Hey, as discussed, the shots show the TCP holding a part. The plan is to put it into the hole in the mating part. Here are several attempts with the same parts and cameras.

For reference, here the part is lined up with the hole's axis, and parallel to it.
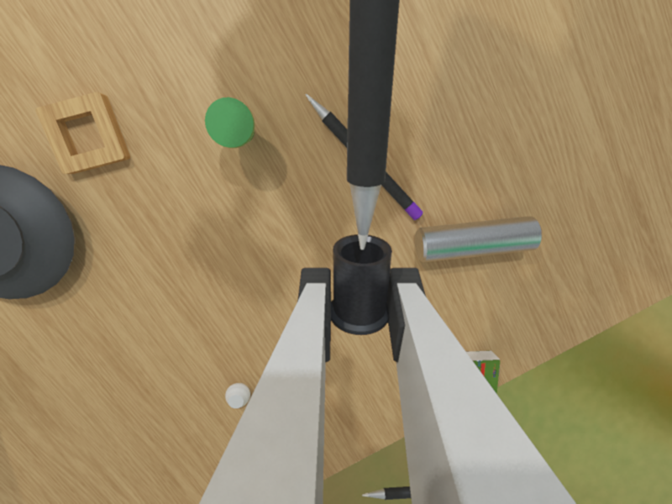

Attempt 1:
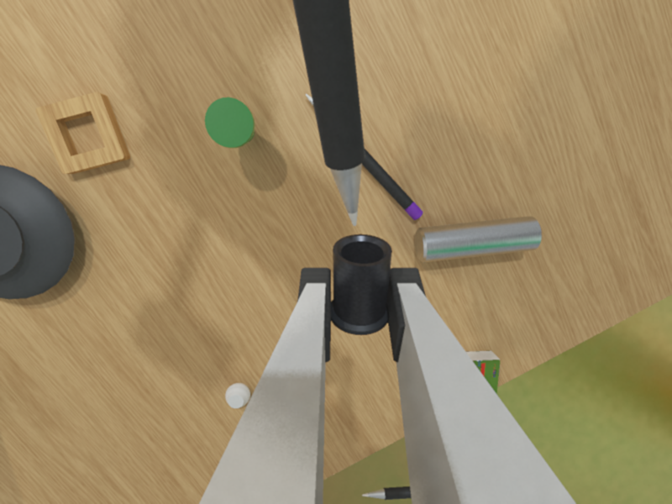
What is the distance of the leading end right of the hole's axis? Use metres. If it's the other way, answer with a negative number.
-0.0027
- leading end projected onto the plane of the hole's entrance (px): (353, 246)

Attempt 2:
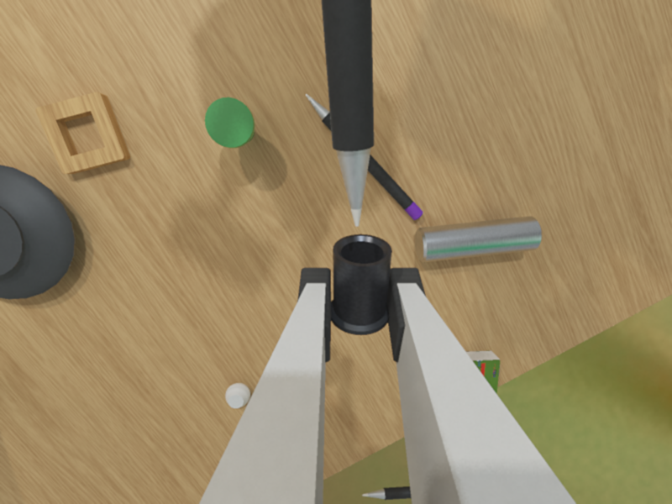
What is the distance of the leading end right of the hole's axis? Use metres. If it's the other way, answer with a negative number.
-0.0020
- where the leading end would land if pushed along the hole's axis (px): (355, 254)

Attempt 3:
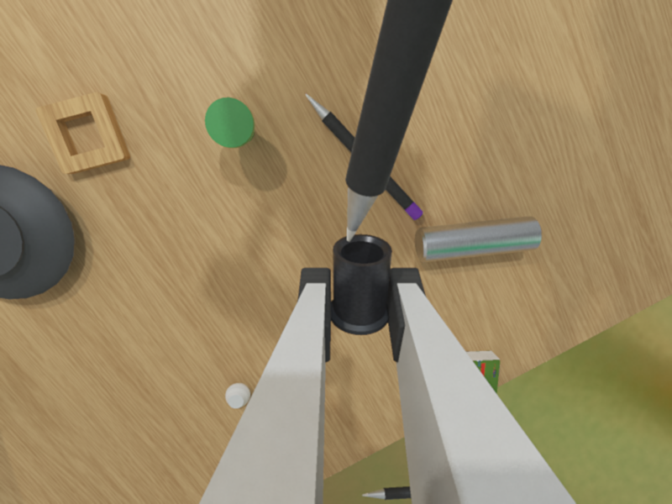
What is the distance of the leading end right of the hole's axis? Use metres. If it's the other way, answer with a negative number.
-0.0044
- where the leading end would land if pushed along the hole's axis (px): (348, 249)

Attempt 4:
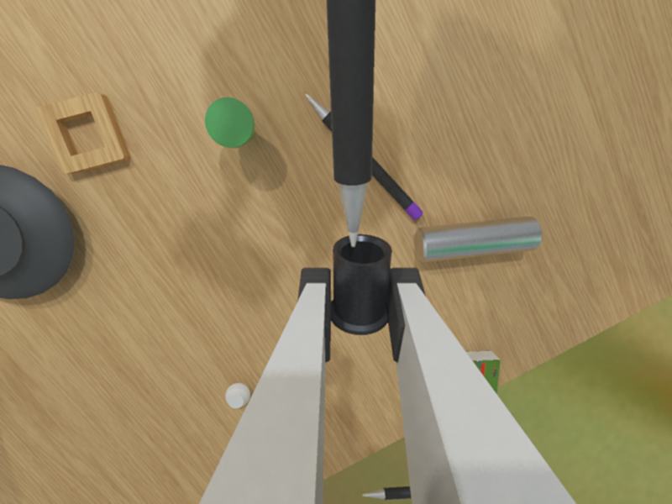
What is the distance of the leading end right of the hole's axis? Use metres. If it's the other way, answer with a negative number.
-0.0029
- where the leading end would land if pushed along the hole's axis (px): (353, 246)

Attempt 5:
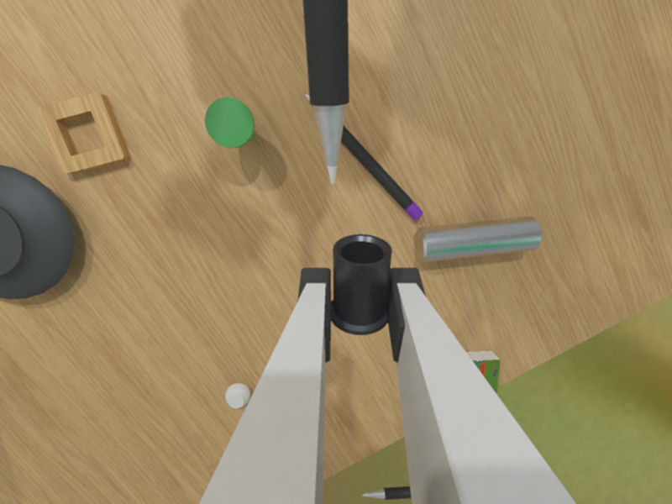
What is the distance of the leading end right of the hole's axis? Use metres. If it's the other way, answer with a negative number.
-0.0097
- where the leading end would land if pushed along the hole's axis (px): (333, 235)

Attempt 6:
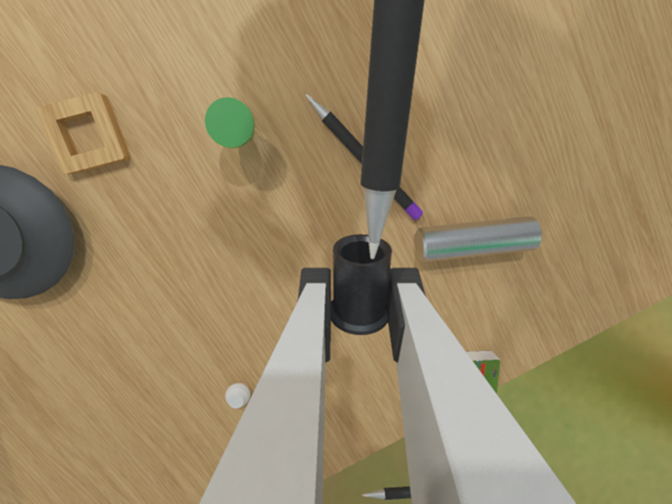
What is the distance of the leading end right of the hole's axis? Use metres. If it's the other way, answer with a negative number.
0.0033
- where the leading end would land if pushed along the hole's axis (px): (372, 258)

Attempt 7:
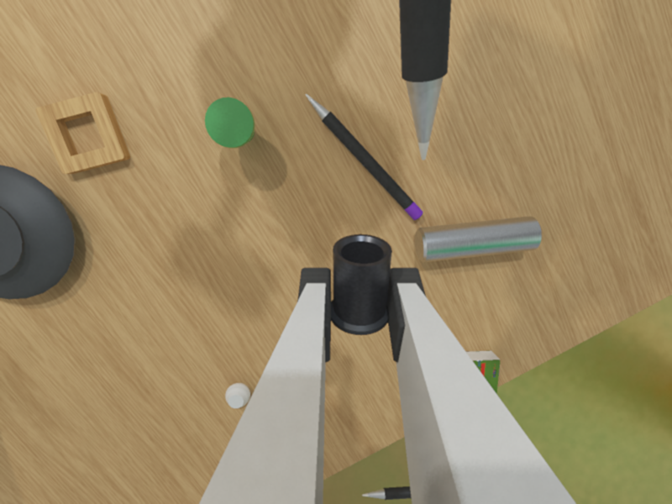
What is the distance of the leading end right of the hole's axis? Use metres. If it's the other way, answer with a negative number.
0.0157
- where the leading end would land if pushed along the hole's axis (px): (412, 240)
